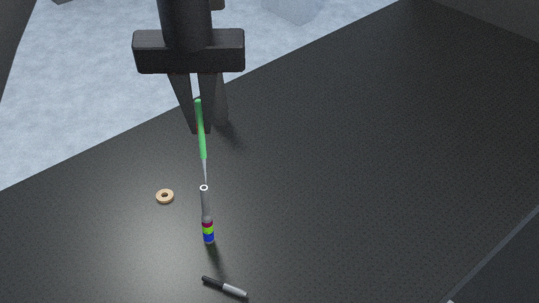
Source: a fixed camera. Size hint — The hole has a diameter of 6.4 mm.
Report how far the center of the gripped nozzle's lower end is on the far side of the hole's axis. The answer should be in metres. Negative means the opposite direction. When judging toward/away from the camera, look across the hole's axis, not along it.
-0.0076
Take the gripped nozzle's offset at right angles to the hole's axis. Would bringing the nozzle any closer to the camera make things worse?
Yes
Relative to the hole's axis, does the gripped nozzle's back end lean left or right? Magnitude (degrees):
0°
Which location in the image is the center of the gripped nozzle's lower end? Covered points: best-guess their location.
(206, 184)
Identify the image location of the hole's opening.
(203, 187)
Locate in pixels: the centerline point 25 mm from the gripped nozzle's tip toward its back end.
(204, 168)
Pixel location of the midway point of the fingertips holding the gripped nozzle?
(201, 132)
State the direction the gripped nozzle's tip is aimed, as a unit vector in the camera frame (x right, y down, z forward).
[-0.01, 0.76, 0.65]
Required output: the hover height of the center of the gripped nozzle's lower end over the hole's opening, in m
0.0115
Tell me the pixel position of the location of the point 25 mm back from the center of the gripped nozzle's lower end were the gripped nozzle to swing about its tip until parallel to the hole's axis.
(204, 168)
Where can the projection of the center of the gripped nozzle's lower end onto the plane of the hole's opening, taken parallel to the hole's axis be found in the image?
(206, 191)
